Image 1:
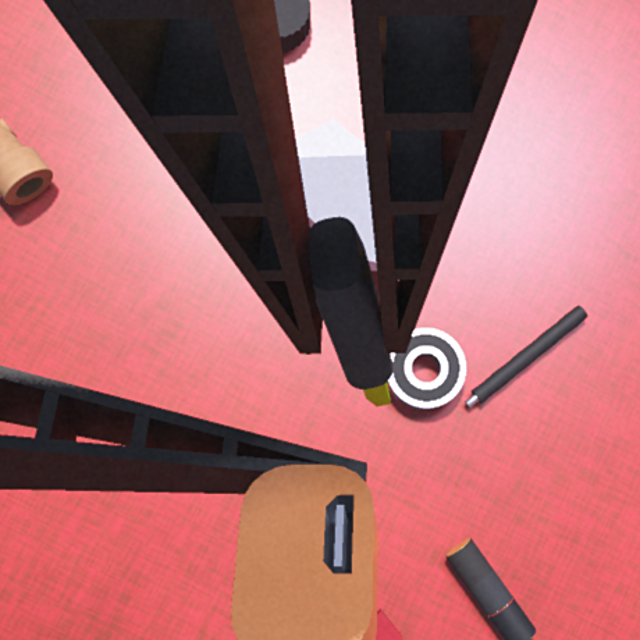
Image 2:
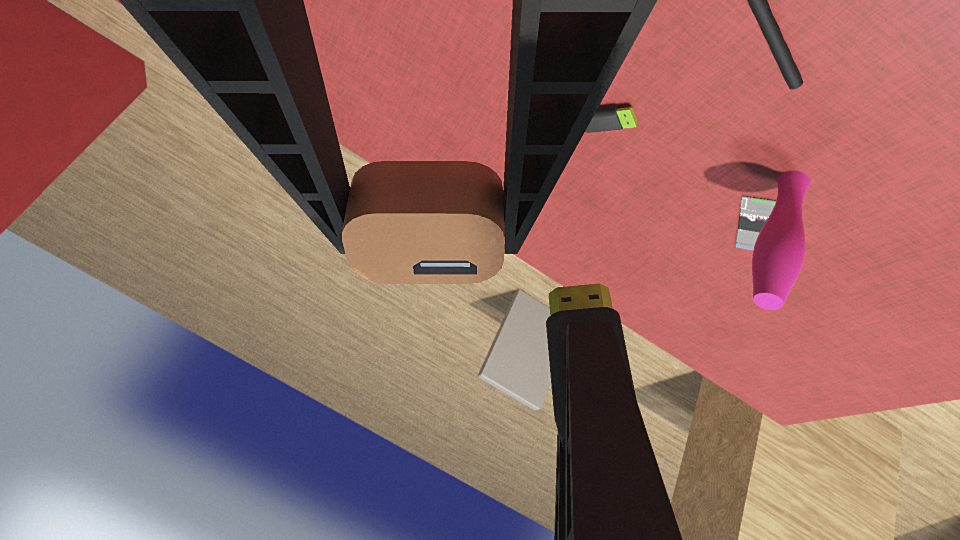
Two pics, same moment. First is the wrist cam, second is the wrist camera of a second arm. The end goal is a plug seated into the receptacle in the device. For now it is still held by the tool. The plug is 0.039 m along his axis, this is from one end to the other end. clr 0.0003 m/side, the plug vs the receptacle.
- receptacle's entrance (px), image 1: (338, 533)
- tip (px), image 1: (374, 375)
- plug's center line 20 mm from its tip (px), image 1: (355, 319)
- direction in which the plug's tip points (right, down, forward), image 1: [0.12, 0.49, 0.86]
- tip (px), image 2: (578, 291)
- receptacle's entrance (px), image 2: (445, 267)
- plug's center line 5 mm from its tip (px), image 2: (580, 307)
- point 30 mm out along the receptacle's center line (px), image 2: (439, 386)
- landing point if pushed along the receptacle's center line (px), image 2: (577, 283)
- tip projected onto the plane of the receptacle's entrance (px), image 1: (375, 380)
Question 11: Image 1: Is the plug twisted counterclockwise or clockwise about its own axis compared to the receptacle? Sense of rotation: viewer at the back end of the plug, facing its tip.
counterclockwise
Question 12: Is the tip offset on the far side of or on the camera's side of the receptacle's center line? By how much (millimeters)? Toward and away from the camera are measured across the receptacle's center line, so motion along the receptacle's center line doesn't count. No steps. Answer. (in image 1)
29.3 mm to the far side
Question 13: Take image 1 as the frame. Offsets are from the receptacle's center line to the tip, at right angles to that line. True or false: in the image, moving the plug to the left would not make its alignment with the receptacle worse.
True
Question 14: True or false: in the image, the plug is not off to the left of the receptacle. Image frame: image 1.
True
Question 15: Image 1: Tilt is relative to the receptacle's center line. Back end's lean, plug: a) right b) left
b
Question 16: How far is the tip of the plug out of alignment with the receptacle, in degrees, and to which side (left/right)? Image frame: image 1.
6.3 degrees, right
